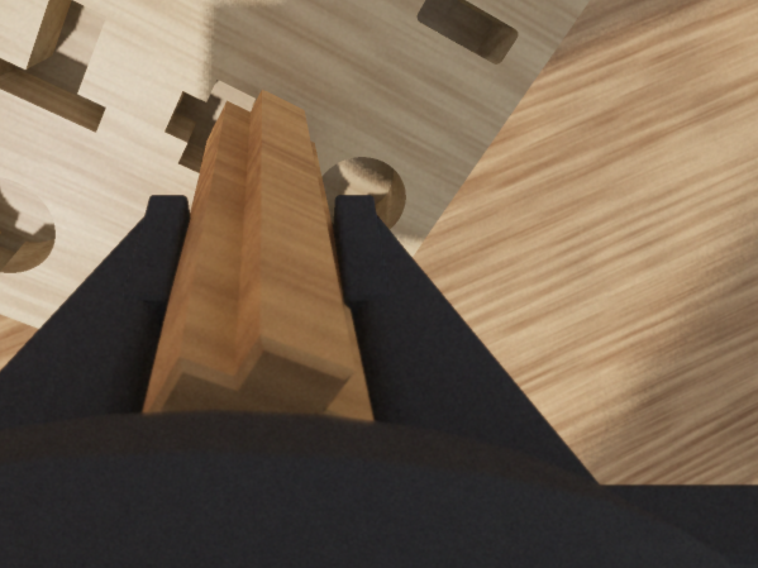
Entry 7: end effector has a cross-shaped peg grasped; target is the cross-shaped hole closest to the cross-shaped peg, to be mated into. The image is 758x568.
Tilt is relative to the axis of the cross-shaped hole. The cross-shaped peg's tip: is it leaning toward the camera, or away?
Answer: toward
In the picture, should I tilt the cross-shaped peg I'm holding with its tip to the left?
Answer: No
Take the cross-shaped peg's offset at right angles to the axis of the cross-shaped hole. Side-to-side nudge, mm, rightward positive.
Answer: -9.0 mm
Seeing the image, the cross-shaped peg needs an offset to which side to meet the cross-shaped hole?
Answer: The left
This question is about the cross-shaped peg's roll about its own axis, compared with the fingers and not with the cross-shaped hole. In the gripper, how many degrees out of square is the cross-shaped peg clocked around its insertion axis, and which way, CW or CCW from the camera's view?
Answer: 27.6° CW
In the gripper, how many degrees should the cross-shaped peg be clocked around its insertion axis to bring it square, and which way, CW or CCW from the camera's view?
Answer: 27.6° CCW
